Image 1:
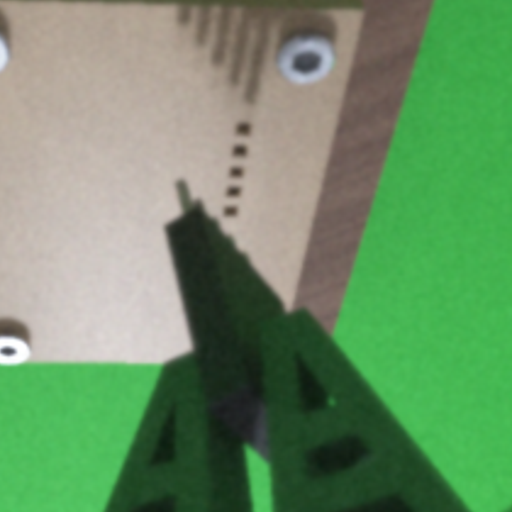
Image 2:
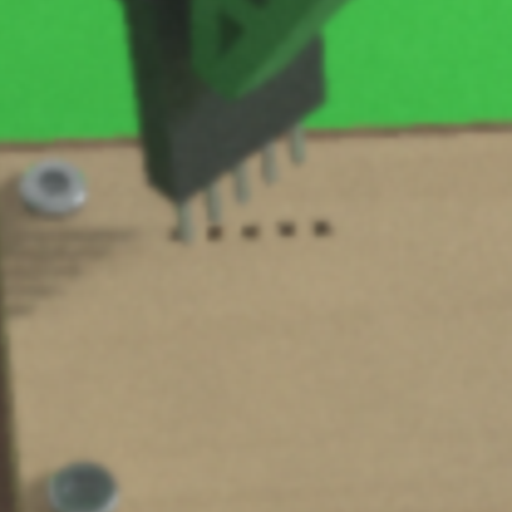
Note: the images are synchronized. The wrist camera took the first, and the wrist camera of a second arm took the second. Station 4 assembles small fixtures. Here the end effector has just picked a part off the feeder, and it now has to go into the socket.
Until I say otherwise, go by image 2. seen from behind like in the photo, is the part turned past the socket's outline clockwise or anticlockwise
anticlockwise
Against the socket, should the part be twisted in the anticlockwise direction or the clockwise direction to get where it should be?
clockwise
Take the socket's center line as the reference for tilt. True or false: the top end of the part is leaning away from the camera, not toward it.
True
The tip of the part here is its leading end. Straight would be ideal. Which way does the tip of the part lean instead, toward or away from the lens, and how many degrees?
Toward the lens, 5°
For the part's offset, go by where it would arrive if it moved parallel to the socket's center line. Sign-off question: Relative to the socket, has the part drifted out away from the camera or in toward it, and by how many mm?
In toward the camera, 4 mm
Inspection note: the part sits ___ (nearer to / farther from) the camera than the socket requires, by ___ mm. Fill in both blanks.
Nearer to, 4 mm
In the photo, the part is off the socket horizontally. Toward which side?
The left side
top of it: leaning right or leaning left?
left
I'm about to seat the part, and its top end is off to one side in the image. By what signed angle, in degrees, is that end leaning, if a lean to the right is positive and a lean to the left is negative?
-9°
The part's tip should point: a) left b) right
a
